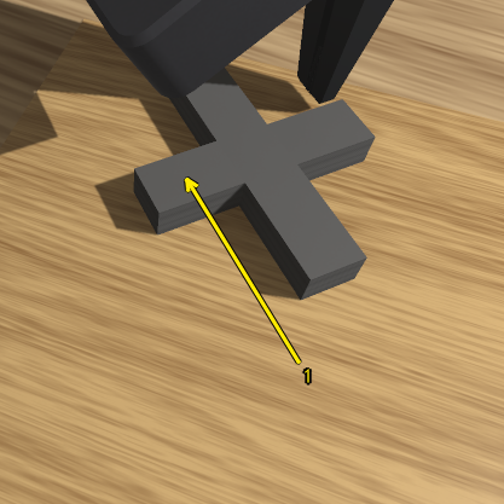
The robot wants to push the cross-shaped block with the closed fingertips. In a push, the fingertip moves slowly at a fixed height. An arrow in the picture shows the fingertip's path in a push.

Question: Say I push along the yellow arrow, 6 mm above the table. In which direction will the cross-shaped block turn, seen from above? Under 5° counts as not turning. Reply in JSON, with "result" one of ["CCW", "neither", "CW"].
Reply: {"result": "CW"}
